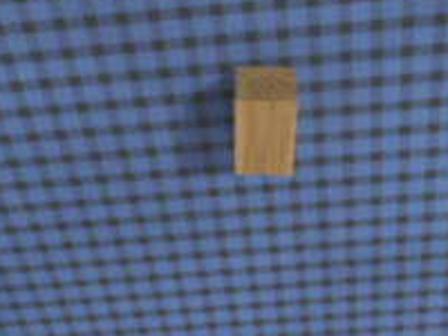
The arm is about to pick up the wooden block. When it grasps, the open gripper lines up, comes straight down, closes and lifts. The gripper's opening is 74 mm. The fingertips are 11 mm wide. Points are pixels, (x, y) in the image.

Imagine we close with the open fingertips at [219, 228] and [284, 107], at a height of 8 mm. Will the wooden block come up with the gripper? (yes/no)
no
